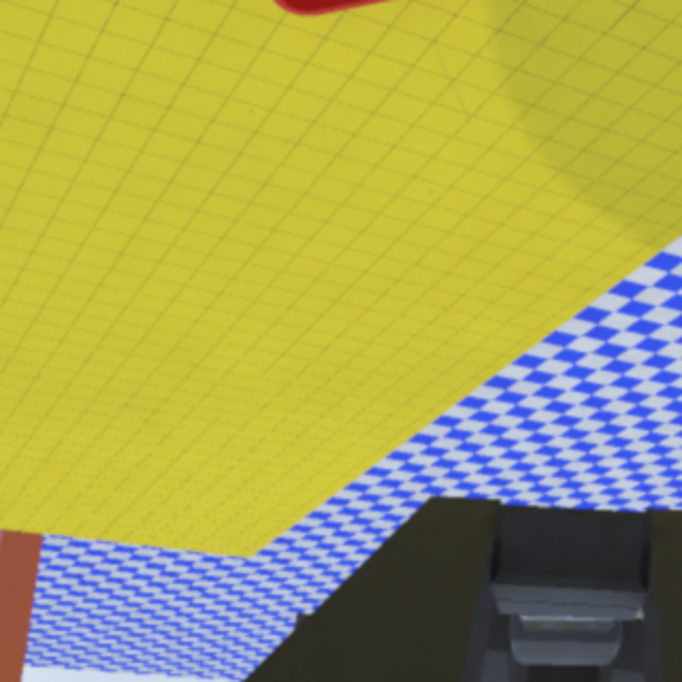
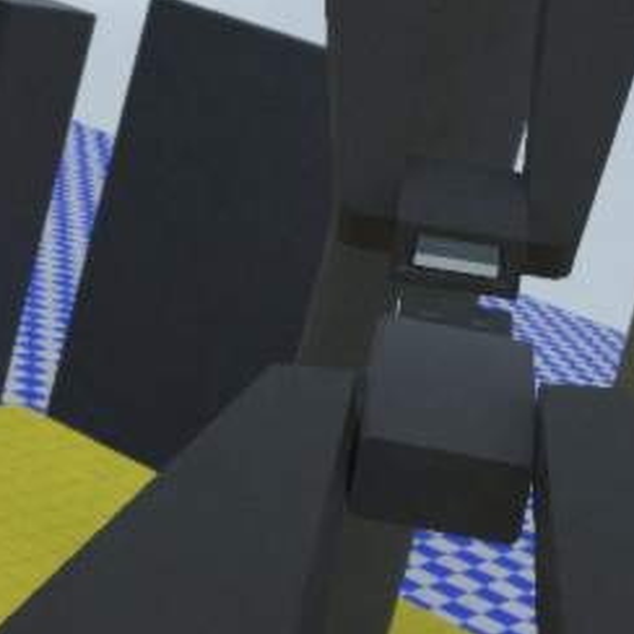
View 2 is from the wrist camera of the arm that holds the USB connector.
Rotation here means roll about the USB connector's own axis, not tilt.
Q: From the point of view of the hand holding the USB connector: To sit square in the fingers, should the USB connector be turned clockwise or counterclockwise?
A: counterclockwise

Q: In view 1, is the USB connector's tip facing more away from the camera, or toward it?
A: toward

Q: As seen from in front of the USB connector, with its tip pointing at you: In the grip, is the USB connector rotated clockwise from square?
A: no

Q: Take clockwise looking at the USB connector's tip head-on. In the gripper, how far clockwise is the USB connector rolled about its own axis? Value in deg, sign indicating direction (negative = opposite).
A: -7

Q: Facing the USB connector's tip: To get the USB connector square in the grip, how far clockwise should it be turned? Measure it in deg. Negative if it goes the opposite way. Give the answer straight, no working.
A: 7
